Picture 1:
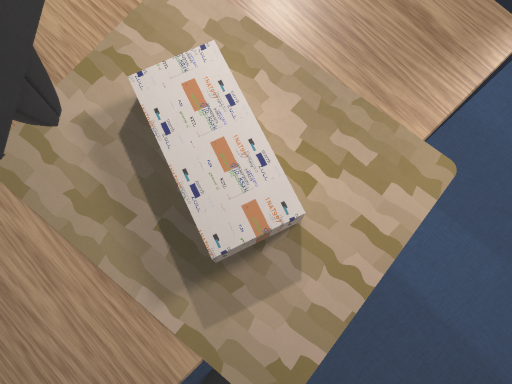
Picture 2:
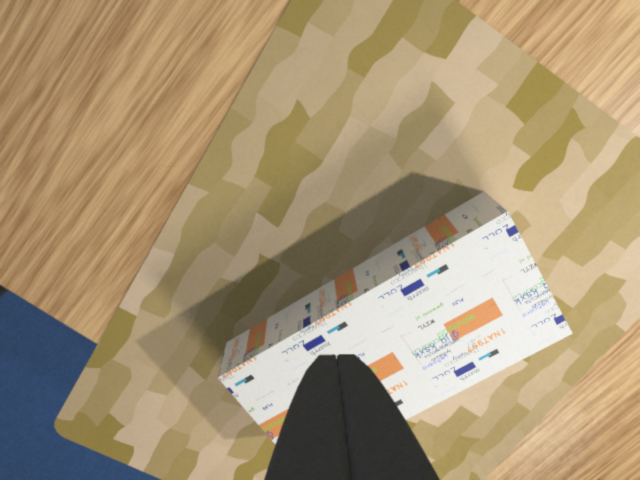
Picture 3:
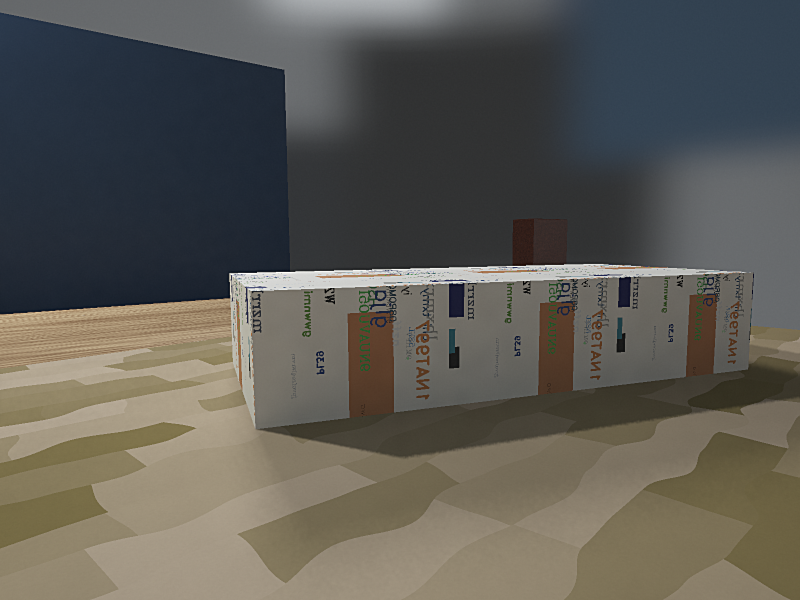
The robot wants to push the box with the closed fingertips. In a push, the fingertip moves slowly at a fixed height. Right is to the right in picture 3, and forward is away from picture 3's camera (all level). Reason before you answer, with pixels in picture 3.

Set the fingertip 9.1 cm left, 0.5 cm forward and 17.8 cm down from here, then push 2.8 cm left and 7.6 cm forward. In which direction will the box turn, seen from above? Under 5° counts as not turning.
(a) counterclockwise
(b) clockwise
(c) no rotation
Center of mass: (481, 320)
Path: (317, 405) to (277, 353)
Looking along the push, its line passes 9.3 cm left of the center of mass.
Pushing on the left turns it clockwise.
Answer: b
